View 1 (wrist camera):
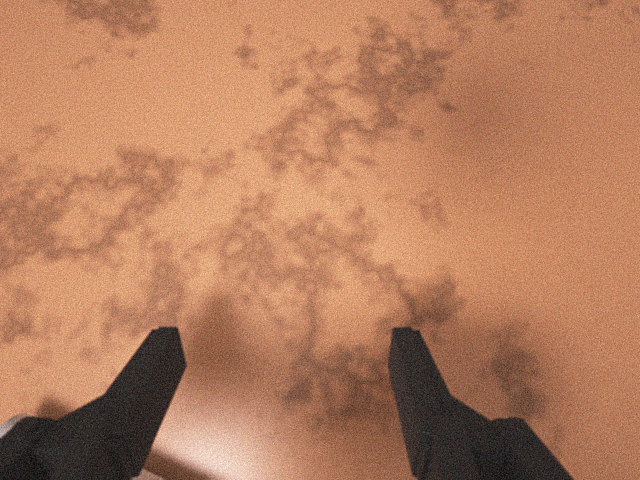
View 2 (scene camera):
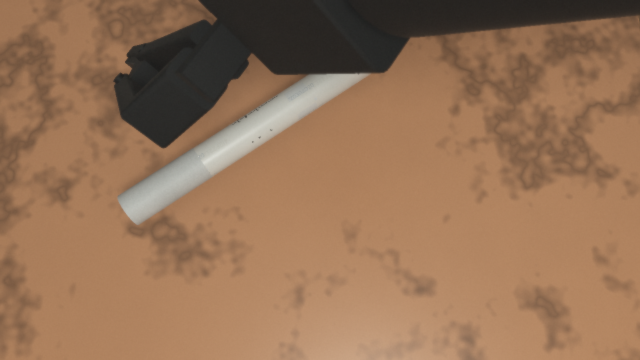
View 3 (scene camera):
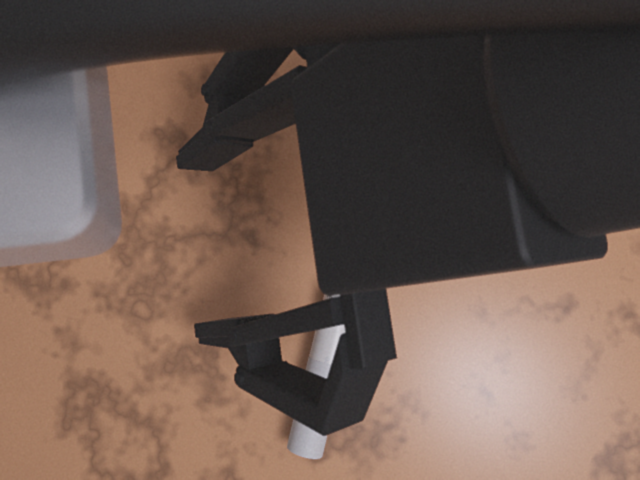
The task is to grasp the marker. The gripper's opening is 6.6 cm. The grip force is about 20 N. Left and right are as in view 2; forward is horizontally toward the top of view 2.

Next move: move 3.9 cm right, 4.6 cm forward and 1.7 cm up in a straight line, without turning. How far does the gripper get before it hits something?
All the way
